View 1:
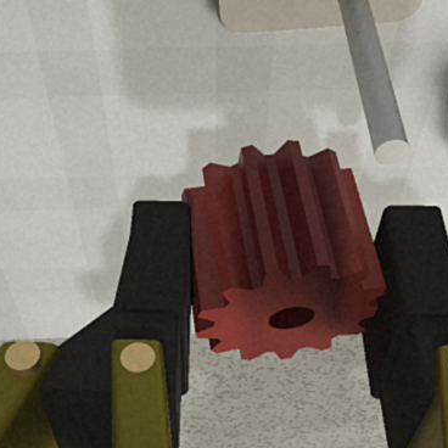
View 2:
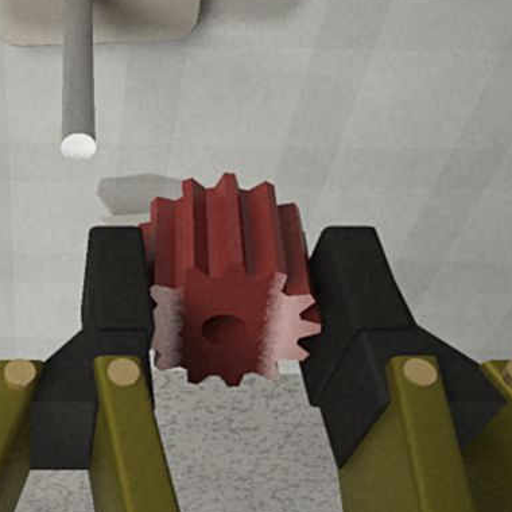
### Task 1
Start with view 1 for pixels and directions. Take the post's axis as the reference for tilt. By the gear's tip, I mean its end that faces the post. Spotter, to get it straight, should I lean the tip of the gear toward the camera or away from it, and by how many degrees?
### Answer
Away from the camera, 6°

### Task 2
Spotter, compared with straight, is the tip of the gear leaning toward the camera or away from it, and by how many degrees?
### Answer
Toward the camera, 6°

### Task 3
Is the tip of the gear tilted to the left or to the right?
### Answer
The tip is tilted to the left.

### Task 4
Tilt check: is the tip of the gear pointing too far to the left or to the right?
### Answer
left

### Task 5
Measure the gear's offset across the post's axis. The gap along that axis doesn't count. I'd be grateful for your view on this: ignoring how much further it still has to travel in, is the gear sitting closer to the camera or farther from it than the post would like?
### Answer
closer

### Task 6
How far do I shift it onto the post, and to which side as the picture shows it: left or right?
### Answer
24.6 mm to the right

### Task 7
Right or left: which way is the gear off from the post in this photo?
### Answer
It's off to the left.
